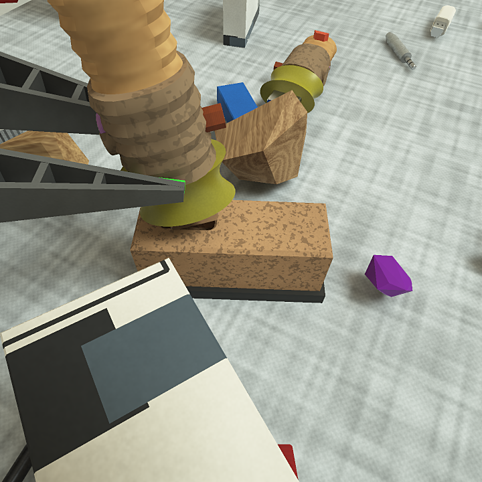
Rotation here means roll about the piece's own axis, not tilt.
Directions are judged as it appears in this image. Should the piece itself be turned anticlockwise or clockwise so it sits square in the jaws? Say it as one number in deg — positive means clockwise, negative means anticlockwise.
12
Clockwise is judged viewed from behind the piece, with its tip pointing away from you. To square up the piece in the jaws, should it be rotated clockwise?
yes
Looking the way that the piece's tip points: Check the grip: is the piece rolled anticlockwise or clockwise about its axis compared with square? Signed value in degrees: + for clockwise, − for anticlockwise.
-12
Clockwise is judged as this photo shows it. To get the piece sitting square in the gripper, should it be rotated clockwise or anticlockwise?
clockwise
